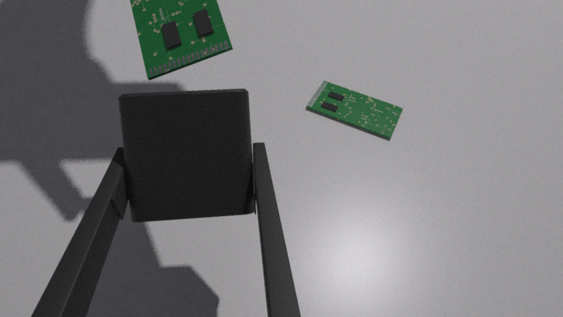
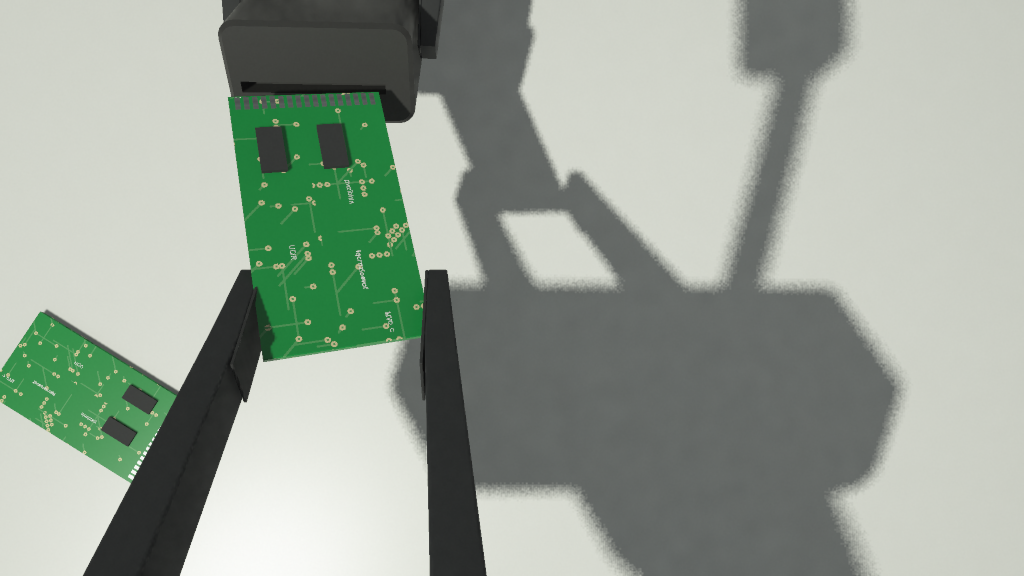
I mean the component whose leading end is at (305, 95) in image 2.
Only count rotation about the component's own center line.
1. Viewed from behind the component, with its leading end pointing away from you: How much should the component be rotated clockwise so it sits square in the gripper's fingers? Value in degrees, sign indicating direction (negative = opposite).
-12
